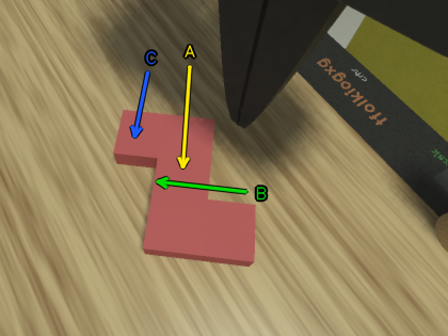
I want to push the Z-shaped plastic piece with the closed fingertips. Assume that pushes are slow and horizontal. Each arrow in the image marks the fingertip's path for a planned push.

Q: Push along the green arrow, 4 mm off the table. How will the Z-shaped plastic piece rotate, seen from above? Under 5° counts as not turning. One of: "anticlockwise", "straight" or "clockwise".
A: straight

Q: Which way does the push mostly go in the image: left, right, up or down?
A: left

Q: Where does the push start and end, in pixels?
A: From (245, 191) to (158, 181)
